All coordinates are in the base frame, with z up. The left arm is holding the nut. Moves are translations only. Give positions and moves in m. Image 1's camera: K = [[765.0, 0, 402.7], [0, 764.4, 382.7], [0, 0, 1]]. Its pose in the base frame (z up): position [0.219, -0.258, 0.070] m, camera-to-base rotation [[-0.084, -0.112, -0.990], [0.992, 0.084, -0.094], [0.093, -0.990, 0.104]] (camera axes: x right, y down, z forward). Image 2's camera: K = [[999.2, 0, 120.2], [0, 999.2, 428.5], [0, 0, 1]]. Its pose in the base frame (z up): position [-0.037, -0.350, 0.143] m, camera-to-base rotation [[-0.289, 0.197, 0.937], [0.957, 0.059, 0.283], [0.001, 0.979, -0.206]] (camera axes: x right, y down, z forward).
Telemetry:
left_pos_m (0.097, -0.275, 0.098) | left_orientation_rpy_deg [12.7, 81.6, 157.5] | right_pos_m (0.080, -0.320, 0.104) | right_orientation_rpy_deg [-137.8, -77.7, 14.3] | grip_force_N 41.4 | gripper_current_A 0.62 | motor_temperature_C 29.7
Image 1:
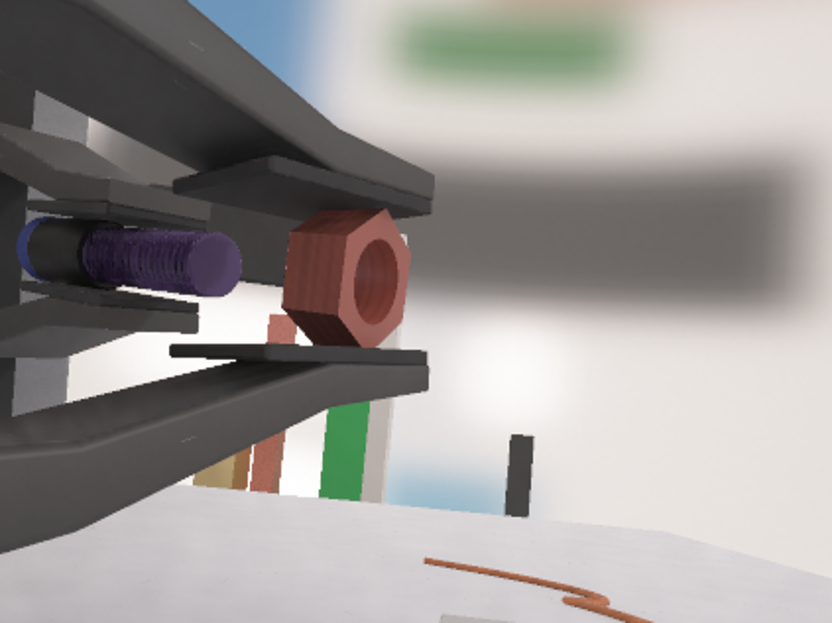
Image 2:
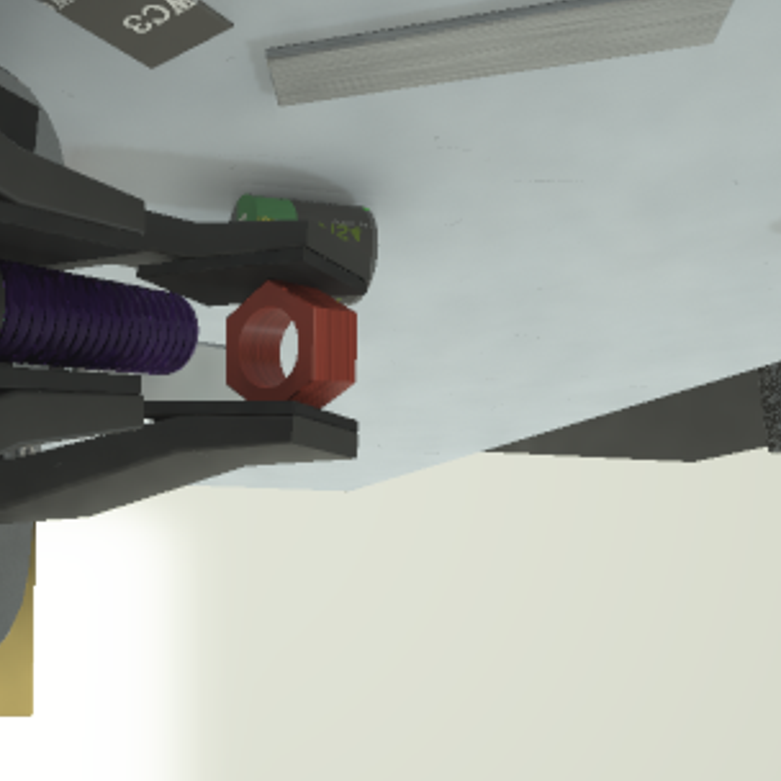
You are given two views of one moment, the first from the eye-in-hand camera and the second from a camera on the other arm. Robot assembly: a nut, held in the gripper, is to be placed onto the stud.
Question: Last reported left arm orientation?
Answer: [12.7, 81.6, 157.5]

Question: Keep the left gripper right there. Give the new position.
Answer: (0.097, -0.275, 0.098)
